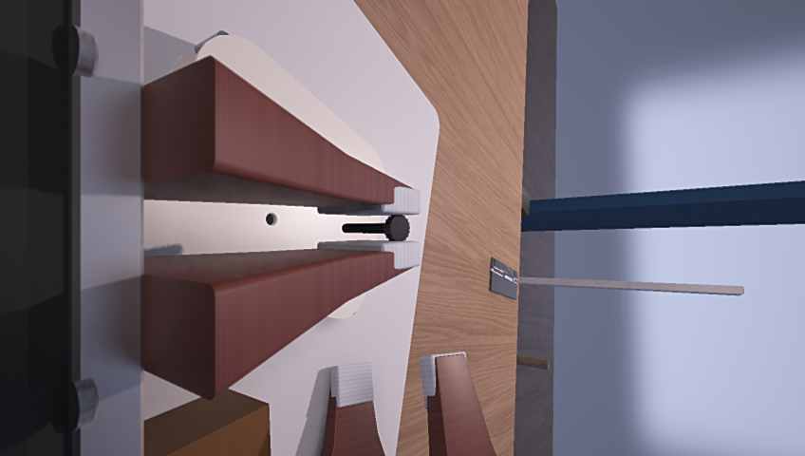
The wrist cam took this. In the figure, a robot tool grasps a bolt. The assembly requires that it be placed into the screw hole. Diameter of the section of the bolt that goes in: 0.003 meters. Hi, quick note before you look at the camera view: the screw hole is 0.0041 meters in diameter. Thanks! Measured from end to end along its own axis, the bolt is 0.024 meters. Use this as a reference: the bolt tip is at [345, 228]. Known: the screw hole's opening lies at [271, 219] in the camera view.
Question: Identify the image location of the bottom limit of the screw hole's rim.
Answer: [272, 225]
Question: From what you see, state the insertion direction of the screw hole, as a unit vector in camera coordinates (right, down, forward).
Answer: [-0.84, 0.03, 0.54]
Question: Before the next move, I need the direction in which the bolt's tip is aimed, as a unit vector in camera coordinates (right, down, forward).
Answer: [-0.70, 0.00, 0.71]
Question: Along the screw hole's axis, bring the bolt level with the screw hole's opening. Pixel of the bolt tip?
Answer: [277, 231]
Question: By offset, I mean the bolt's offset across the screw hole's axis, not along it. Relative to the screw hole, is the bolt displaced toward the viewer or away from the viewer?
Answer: Away from the viewer
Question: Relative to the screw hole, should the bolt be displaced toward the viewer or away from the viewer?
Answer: Toward the viewer
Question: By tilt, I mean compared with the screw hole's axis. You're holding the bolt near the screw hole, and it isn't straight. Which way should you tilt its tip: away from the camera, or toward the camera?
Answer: toward
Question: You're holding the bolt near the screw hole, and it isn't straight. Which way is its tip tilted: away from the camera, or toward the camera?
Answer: away
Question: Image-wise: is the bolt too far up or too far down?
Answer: Too far down
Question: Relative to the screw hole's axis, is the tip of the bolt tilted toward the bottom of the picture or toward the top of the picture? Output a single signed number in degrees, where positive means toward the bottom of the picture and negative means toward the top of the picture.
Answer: -1
